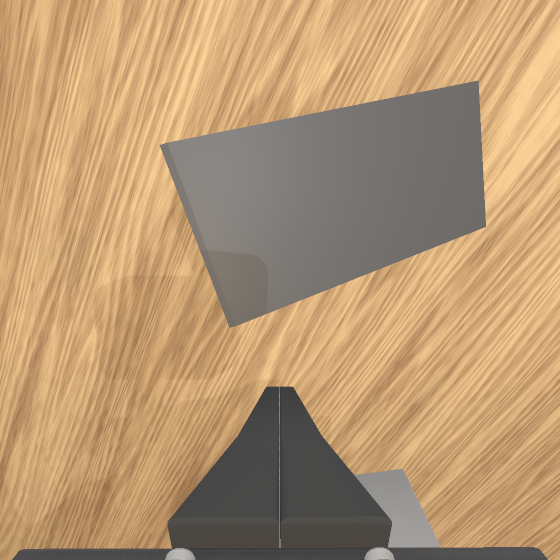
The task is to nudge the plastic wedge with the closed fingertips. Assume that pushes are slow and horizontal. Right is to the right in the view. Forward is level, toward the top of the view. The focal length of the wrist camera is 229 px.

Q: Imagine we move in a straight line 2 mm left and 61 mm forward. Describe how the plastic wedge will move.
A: It slides, and turns clockwise by about 20° (seen from above).
